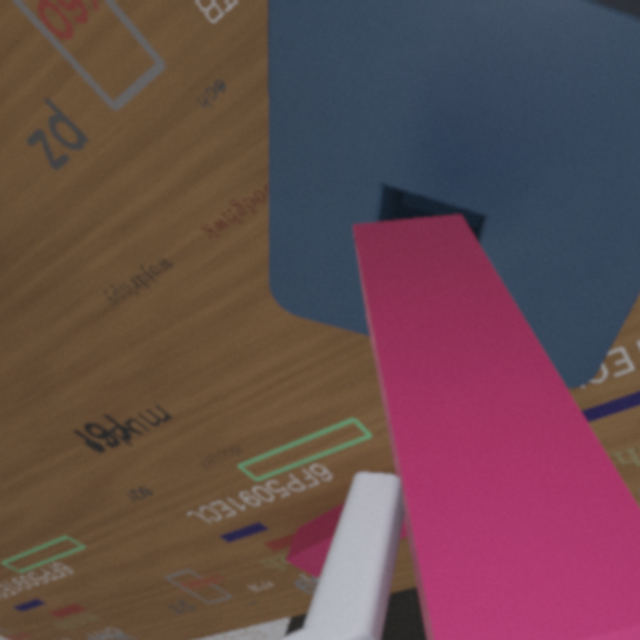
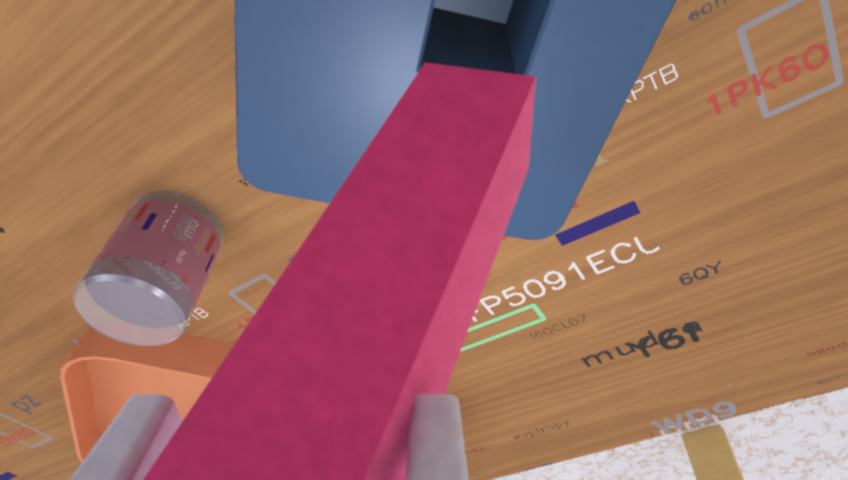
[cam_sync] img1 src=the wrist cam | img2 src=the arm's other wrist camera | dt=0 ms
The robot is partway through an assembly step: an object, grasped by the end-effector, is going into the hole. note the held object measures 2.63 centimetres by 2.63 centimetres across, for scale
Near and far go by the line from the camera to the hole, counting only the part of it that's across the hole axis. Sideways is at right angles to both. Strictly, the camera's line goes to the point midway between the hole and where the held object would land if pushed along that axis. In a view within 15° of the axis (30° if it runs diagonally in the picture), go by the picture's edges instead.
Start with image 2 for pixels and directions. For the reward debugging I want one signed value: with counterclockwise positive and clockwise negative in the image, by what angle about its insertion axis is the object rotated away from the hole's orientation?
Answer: 15°
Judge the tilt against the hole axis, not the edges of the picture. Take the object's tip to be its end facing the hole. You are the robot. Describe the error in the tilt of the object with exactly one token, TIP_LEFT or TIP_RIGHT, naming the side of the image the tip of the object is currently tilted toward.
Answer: TIP_RIGHT
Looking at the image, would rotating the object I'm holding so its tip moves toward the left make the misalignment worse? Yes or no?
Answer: No
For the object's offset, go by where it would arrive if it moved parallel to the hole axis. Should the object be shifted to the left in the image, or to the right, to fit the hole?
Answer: It should be shifted to the right.
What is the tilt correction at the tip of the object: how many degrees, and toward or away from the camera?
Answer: 4° away from the camera
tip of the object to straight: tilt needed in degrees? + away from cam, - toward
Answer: +4°
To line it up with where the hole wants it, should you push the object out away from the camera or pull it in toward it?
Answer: Pull in
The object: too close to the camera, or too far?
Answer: Too far
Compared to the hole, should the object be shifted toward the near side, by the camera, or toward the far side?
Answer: Toward the near side, 9.4 mm.
